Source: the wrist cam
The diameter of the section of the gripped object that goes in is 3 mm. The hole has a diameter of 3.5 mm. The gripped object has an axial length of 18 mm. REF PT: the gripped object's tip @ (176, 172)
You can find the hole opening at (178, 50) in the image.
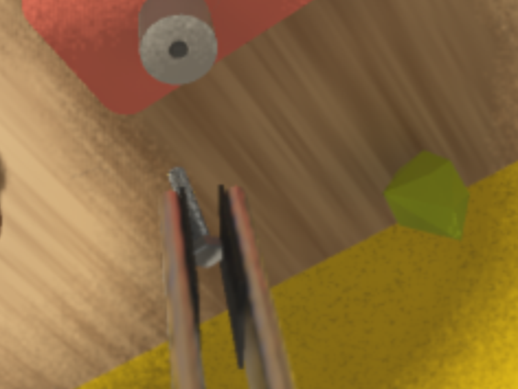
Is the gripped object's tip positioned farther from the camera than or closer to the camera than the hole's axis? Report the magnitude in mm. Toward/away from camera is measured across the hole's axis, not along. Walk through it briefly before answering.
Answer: Tip at (176, 172), hole at (178, 50)
Gap along the axis ≈ 23.4 mm
Pushed straight in, it lands at (167, 97)
Its miss has a component of 44.8 px farther from the camera
Scale that way ≈ 4.85 px/mm
Offset = 44.8 / 4.85 = 9.2 mm
So: farther, 9.2 mm
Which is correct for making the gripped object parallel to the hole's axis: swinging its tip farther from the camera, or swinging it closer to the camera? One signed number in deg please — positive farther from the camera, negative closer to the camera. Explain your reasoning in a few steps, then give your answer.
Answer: Tip at (176, 172)
10 mm back along its center line: (193, 218)
If it were straight, that would be at (181, 212)
The difference has a component of 8.3 px farther from the camera
At about 5.12 px/mm, that's 8.3 / 5.12 = 1.6 mm
Its rear end leans asin(1.6 / 10) = 9° that way, so its tip points closer to the camera
So: 9
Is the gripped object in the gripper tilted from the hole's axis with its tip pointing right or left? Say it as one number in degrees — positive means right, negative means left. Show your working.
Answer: Tip at (176, 172)
10 mm back along its center line: (193, 218)
If it were straight, that would be at (181, 212)
The difference has a component of 11.2 px right
At about 6.65 px/mm, that's 11.2 / 6.65 = 1.7 mm
Its rear end leans asin(1.7 / 10) = 10° that way, so its tip points left
So: -10
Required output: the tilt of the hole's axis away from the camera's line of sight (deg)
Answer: 28 degrees
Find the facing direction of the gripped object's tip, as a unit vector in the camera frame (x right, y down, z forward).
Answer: [-0.21, -0.68, 0.71]
